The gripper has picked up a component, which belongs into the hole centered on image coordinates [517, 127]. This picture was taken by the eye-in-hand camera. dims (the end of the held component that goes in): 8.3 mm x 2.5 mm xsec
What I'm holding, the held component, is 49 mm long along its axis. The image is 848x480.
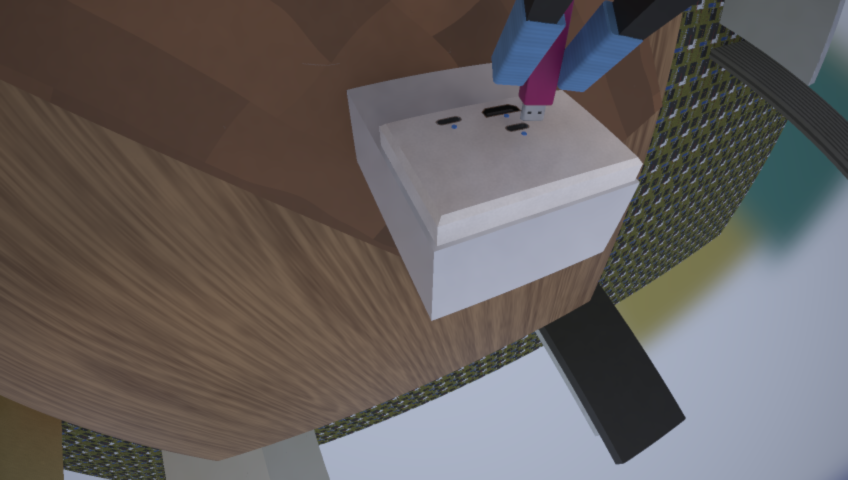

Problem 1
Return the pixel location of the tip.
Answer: [531, 119]
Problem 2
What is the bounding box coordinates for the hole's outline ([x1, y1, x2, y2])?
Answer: [506, 123, 528, 131]
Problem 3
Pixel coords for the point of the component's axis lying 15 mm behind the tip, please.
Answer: [539, 79]
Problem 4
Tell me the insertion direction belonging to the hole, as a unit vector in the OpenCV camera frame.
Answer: [0.01, 0.61, 0.79]
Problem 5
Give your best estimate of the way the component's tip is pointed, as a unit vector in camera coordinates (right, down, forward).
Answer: [-0.01, 0.65, 0.76]
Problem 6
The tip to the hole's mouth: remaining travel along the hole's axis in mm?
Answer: 7.2 mm
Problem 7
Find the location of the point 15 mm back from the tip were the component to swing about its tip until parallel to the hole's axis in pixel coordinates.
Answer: [539, 80]
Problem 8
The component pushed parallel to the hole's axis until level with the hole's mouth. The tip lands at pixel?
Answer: [527, 136]
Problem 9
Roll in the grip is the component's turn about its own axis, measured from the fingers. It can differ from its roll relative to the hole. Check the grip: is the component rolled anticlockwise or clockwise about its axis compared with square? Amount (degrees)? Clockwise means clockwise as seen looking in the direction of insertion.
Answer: anticlockwise, 7 degrees
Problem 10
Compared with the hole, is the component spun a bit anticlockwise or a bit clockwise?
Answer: clockwise
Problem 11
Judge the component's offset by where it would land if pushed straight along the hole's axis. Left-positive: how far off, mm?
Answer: -4.2 mm
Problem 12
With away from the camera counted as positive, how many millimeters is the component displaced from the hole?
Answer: -4.3 mm
